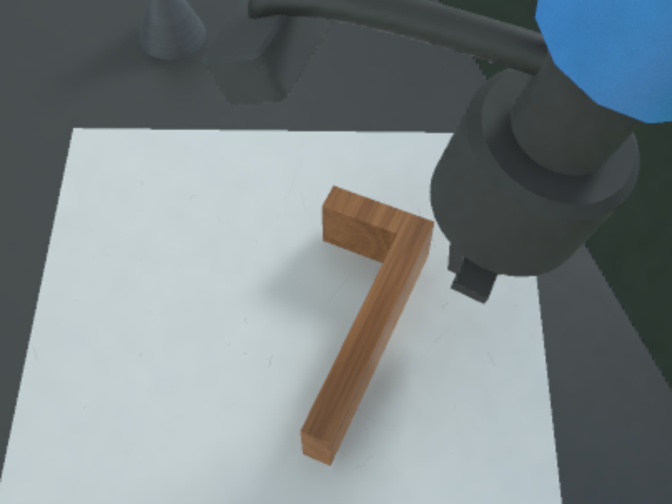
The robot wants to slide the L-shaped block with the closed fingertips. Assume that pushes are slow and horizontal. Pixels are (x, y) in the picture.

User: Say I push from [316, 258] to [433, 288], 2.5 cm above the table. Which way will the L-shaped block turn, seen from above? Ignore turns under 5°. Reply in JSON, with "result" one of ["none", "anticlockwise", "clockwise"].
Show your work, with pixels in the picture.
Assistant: In the picture, it goes mostly right.
The center of mass is at [368, 307]. Projected to the push's height, it's at [369, 299].
The push's line passes above the center of mass.
Pushing right, above the center of mass, turns it clockwise.
Answer: {"result": "clockwise"}
